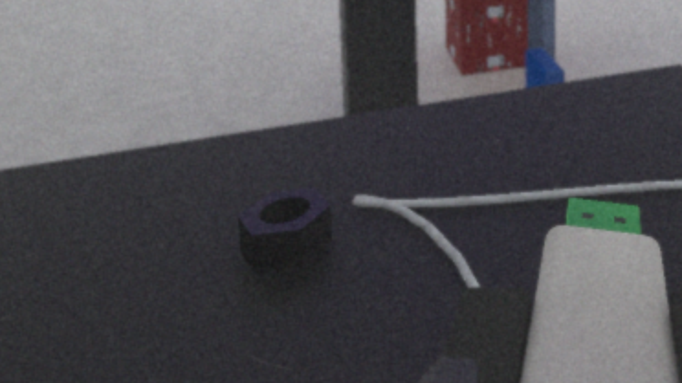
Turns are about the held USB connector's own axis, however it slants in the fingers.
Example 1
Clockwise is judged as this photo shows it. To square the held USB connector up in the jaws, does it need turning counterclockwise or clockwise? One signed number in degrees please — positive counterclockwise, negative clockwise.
7
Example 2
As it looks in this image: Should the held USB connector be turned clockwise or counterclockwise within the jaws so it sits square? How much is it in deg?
counterclockwise, 7°
